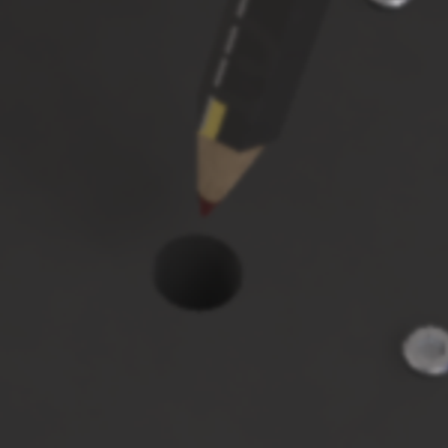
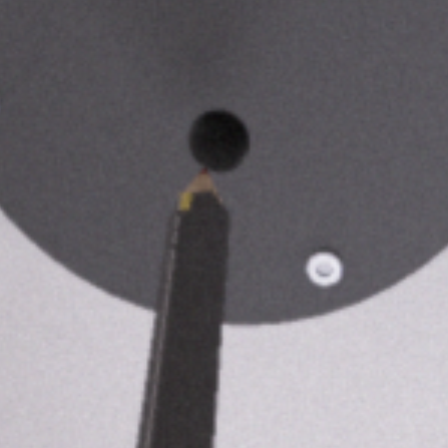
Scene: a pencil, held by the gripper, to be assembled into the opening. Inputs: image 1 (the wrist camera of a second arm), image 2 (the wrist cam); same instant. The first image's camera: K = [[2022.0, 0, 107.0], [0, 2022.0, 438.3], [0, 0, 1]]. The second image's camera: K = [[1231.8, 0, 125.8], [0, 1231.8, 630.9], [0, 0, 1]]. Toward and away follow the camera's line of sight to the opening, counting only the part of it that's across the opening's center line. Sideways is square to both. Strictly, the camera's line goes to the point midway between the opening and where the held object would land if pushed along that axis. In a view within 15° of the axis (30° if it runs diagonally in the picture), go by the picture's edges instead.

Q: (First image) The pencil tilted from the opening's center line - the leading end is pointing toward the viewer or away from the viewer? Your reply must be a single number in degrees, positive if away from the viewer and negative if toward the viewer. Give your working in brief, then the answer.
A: If it were straight, the pencil would be seen about 36° from end-on
It's seen about 41° from end-on
Its back end leans 41 - 36 = 5° away from the viewer, so its leading end points toward the viewer
So: -5
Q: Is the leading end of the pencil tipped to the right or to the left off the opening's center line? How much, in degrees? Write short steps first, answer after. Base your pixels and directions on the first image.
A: Leading end at (203, 213)
20 mm back along its center line: (258, 57)
If it were straight, that would be at (219, 67)
The difference has a component of 37.1 px to the right
At about 12.58 px/mm, that's 37.1 / 12.58 = 2.9 mm
Its back end leans asin(2.9 / 20) = 8° that way, so its leading end points to the left
So: Left, 8 degrees
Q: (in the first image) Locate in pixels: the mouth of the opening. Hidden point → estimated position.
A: (197, 272)
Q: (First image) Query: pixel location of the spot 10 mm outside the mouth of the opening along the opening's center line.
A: (204, 209)
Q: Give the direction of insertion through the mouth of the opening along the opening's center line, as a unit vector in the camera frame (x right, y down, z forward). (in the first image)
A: [-0.02, 0.48, 0.87]
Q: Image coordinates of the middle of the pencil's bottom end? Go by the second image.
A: (204, 171)
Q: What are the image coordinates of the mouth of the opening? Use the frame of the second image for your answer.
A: (218, 141)
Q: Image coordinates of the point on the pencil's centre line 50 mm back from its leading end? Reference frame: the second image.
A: (180, 393)
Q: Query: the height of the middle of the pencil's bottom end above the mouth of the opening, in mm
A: 9.3 mm
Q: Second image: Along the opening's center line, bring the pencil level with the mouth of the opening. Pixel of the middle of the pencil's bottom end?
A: (218, 141)
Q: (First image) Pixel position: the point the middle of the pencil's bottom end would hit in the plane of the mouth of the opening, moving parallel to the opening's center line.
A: (197, 272)
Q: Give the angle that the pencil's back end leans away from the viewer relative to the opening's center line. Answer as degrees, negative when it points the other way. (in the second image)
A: -4
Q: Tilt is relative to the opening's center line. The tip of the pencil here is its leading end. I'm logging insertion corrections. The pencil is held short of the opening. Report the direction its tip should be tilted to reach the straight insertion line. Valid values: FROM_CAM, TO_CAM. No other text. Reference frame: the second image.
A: TO_CAM
